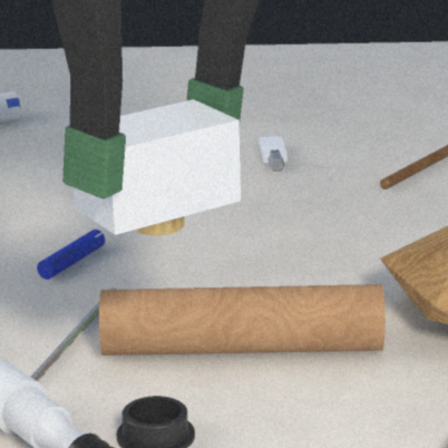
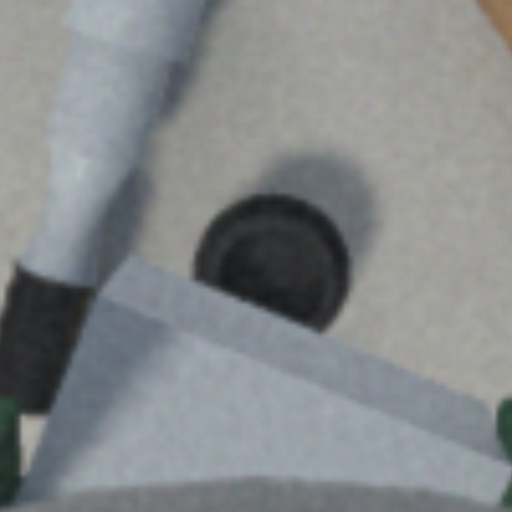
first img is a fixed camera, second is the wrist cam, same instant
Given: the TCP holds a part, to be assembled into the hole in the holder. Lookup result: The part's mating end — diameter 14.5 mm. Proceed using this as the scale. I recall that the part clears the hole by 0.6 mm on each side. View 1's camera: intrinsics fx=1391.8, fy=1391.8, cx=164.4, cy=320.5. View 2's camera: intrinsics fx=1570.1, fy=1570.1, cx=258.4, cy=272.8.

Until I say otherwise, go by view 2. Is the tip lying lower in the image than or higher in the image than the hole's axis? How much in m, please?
lower, 0.0042 m
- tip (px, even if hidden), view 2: (267, 415)
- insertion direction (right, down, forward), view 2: [0.02, -0.16, 0.99]
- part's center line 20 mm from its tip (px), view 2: (260, 468)
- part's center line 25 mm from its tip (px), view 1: (154, 139)
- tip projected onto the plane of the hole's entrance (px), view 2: (271, 310)
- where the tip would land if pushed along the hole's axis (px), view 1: (166, 414)
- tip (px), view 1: (158, 225)
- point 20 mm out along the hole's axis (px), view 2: (270, 307)

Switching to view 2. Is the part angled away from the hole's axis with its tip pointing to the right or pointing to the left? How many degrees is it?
right, 1°
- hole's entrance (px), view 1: (154, 410)
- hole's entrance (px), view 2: (271, 281)
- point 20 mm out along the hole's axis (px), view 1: (152, 350)
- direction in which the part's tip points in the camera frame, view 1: [0.05, 0.89, 0.44]
